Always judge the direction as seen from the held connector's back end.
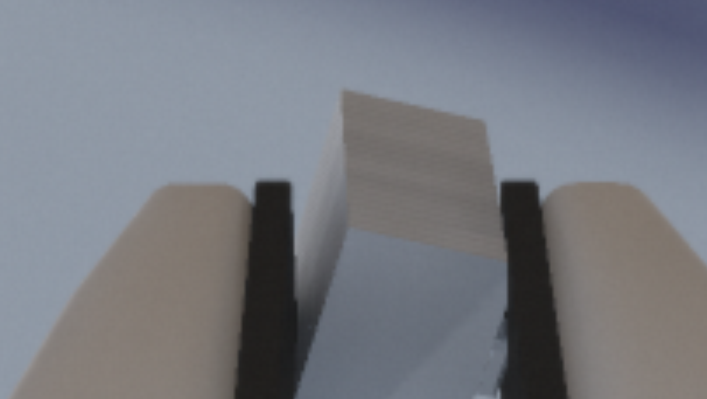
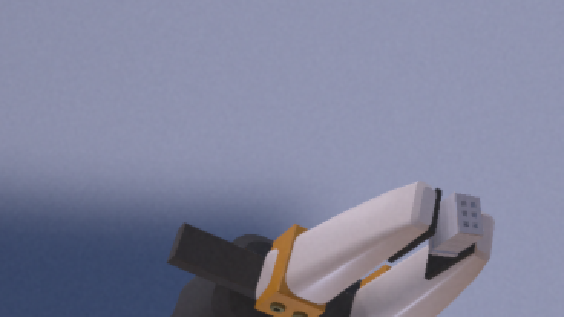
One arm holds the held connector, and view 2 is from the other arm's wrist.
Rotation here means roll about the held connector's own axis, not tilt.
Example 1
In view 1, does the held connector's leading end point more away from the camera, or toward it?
away

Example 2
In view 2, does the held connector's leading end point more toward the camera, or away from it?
toward

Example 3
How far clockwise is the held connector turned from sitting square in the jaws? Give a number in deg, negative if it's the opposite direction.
16

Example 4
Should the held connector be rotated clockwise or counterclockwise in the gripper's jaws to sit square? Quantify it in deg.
counterclockwise, 16°
